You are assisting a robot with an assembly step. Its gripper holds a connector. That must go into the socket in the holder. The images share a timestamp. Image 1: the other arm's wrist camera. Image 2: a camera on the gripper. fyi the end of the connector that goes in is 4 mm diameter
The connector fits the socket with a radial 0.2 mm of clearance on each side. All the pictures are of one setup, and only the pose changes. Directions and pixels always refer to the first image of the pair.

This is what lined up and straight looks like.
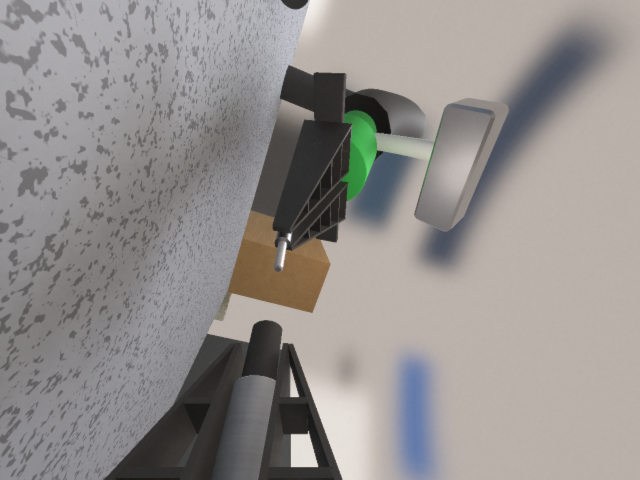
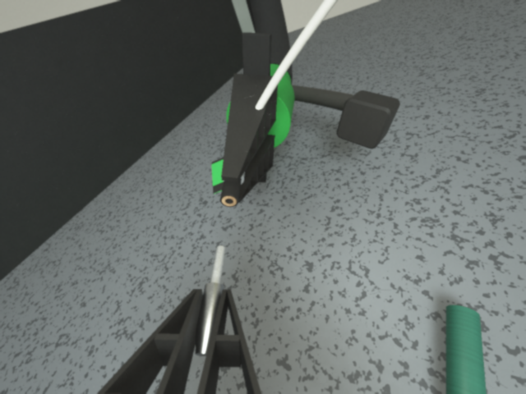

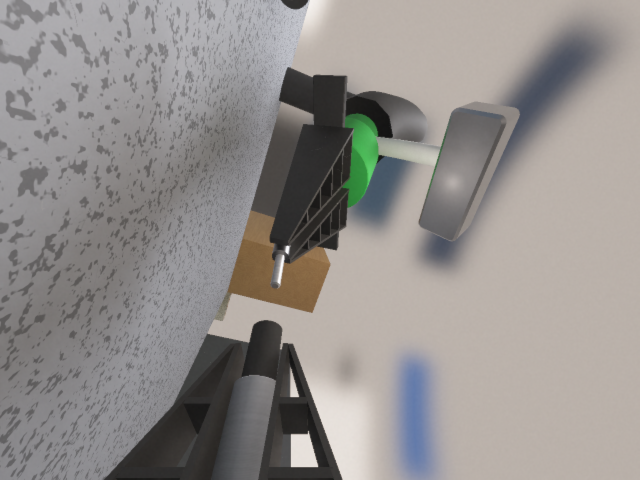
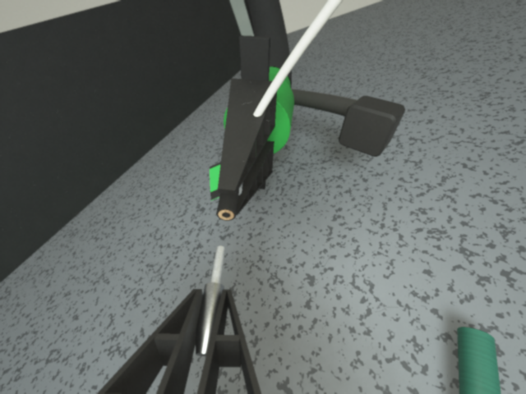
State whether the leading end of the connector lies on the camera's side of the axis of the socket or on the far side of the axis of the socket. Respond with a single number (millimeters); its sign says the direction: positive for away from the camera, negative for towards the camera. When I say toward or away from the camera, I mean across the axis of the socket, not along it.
-0.2

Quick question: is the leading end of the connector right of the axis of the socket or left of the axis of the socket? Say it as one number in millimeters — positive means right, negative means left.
0.0

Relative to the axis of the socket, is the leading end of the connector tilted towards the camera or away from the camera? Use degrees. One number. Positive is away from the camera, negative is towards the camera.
0.0

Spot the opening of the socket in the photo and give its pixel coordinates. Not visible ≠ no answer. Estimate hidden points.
(267, 328)

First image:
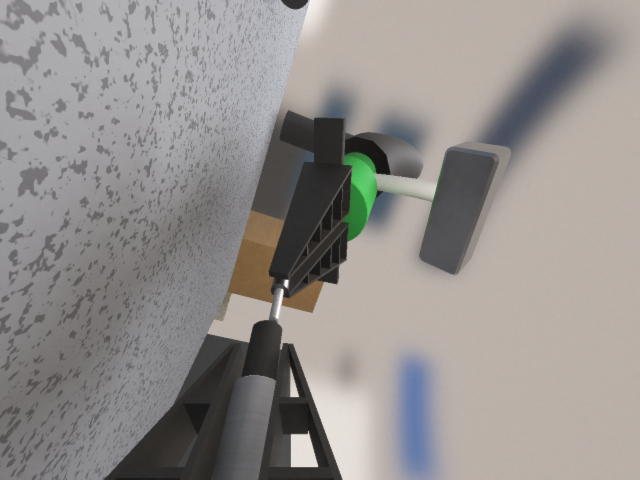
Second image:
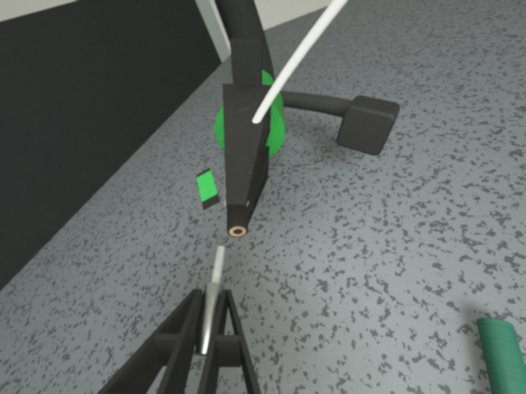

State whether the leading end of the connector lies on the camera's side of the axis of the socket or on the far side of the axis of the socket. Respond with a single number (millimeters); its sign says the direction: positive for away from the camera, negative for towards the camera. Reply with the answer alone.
7.5

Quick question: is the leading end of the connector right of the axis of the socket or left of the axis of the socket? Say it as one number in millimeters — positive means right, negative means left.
1.6

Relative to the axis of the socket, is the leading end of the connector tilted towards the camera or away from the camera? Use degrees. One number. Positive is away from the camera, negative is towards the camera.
-7.4

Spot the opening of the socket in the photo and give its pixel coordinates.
(267, 328)

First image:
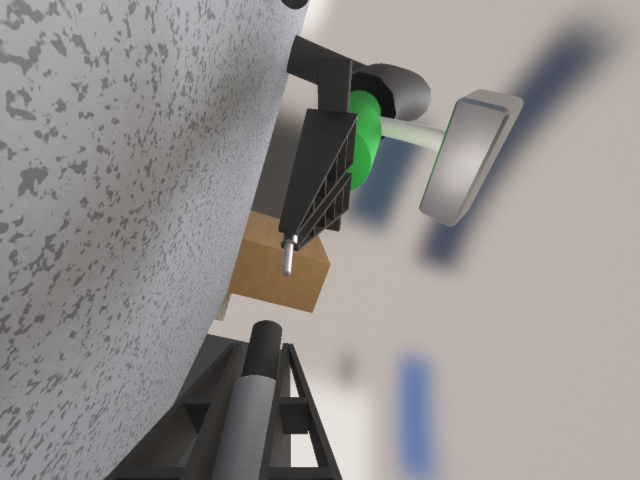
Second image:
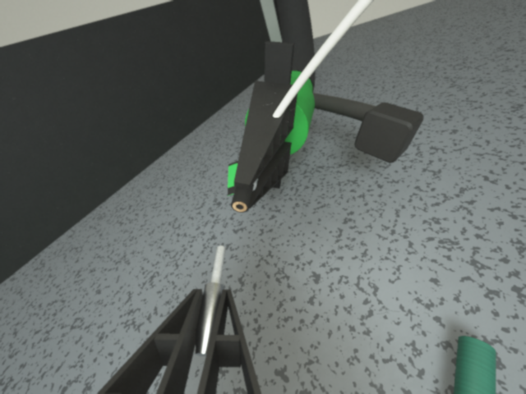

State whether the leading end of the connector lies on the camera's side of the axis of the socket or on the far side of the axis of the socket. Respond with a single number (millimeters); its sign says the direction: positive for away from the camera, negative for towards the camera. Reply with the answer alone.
2.0

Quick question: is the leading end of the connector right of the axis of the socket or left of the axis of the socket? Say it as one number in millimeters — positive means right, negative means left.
3.7

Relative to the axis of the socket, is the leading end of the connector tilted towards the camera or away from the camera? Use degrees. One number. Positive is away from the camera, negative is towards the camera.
5.7

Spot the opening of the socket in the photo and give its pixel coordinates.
(267, 328)

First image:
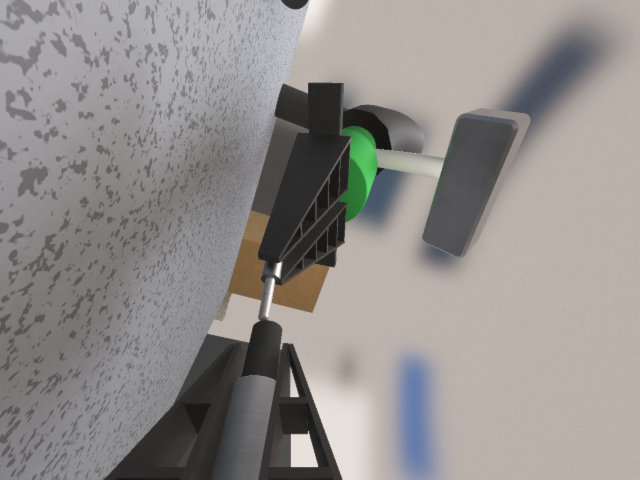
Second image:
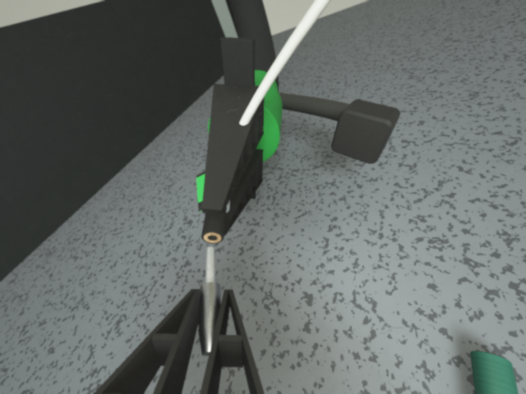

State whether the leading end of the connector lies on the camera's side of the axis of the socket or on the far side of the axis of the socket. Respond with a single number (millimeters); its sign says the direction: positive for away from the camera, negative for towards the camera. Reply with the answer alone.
1.3

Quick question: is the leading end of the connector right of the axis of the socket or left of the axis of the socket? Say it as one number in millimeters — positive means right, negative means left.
-2.2

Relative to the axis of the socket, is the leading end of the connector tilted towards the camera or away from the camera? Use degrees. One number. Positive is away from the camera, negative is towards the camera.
6.5

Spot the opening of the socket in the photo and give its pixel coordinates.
(267, 328)

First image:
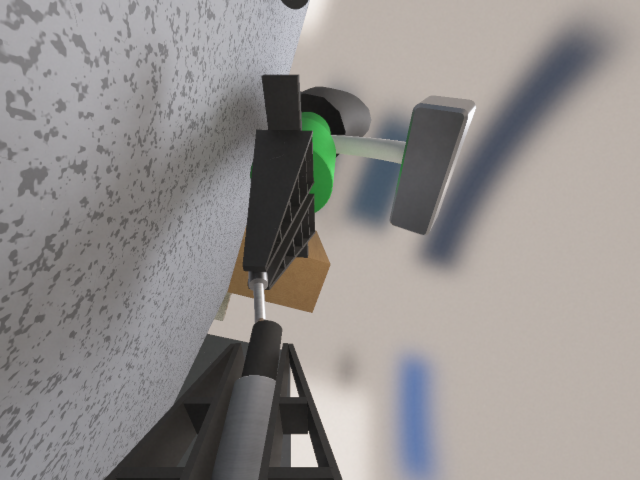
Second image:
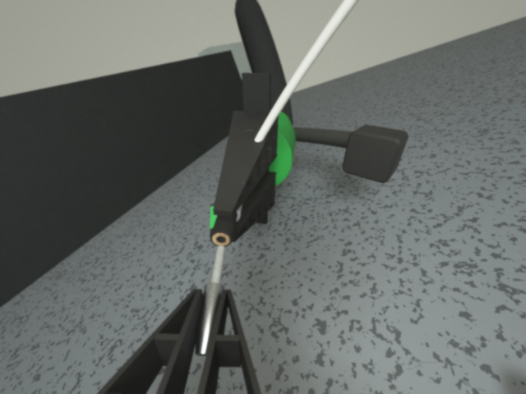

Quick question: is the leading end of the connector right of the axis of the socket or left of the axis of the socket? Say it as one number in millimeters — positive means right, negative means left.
-2.8

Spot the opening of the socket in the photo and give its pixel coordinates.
(267, 328)
